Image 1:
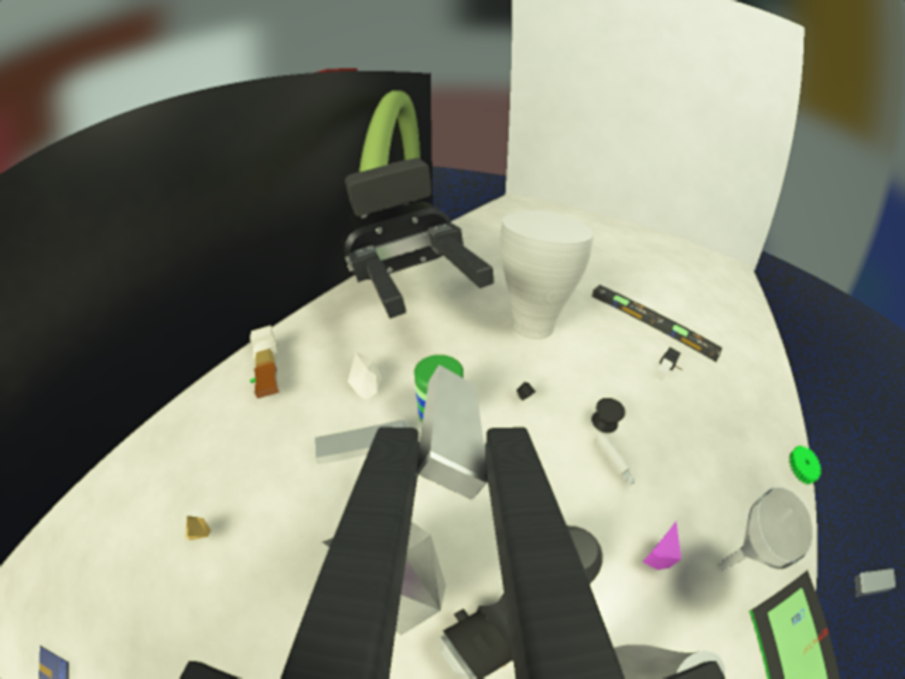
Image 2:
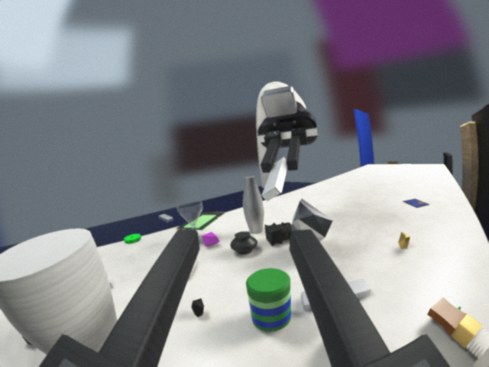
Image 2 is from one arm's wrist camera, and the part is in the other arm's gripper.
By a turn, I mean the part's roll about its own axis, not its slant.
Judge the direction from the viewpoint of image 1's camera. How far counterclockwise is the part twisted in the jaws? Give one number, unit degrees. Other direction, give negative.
-31.6
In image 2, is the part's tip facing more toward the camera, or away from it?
toward
